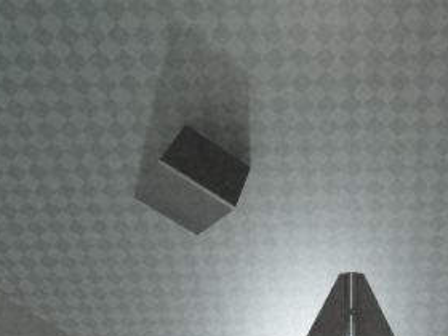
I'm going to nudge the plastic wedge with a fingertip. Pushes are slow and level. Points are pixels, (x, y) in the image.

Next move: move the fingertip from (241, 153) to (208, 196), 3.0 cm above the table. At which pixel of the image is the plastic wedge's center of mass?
(192, 184)

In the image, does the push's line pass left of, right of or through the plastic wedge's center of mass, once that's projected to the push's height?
Right of it

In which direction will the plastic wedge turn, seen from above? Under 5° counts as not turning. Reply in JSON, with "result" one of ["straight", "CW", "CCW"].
{"result": "CW"}
